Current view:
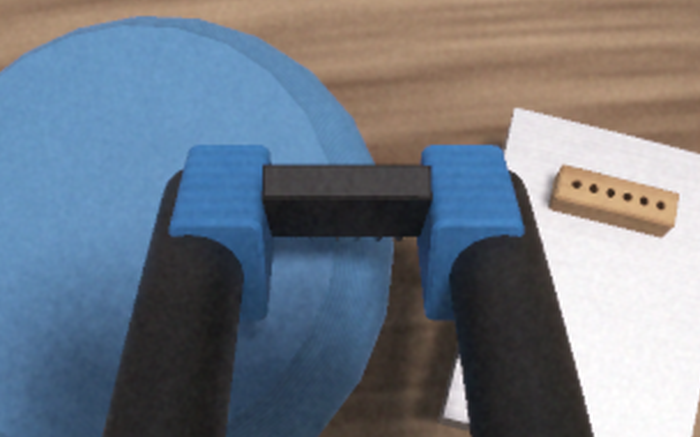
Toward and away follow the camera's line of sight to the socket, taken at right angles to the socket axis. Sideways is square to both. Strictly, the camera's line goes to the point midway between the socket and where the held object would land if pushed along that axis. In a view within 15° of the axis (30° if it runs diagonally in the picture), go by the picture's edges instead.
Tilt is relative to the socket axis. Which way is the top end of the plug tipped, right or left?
It's tipped right.
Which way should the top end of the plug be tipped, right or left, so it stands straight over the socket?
It should be tipped left.
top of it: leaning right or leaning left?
right
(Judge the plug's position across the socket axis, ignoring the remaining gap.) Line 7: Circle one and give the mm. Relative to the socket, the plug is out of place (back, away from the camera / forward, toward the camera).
Forward, toward the camera, 25 mm
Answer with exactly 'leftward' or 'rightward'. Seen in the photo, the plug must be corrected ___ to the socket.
rightward
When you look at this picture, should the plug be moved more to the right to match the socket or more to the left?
right
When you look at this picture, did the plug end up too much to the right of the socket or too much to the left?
left
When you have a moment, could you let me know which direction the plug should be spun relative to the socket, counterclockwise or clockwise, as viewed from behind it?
Clockwise
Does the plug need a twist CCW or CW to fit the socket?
It needs a 15° twist CW.
